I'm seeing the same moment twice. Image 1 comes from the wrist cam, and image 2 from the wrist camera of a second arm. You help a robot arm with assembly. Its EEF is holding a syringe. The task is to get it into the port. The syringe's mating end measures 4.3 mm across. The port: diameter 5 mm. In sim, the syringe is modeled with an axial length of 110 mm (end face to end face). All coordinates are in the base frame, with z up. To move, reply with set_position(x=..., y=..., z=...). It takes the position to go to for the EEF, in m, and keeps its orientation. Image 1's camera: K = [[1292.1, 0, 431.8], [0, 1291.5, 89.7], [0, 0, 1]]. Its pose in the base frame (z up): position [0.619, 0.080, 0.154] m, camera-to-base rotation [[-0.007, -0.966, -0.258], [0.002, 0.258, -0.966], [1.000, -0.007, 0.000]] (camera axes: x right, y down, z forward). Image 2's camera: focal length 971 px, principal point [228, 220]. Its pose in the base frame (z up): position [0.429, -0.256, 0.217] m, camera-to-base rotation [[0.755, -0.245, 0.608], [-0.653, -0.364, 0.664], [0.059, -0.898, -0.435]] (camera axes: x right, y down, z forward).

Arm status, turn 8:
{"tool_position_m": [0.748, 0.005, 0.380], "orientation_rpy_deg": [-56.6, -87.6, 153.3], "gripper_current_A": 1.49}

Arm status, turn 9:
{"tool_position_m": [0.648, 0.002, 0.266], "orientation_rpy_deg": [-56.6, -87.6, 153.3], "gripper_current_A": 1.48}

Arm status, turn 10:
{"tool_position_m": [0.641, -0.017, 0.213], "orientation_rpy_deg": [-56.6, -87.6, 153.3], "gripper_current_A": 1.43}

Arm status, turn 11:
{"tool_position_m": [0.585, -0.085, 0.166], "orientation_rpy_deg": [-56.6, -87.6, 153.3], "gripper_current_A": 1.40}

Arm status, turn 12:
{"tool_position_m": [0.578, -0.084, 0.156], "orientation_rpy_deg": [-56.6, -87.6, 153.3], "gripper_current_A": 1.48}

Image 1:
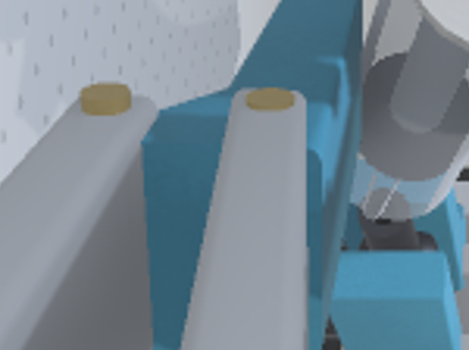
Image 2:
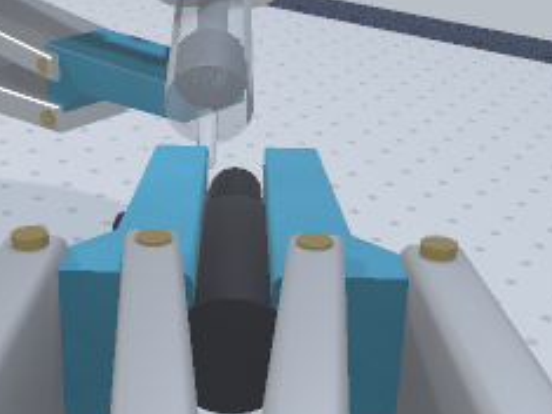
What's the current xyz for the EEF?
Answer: [0.578, -0.084, 0.156]
